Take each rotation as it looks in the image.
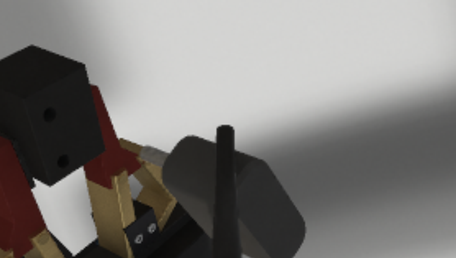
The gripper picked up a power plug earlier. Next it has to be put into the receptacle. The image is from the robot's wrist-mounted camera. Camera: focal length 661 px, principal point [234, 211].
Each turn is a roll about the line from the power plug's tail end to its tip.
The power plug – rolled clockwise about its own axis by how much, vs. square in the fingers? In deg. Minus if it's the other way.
-29
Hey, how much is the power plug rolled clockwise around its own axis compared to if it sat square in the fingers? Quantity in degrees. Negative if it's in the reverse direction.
-29
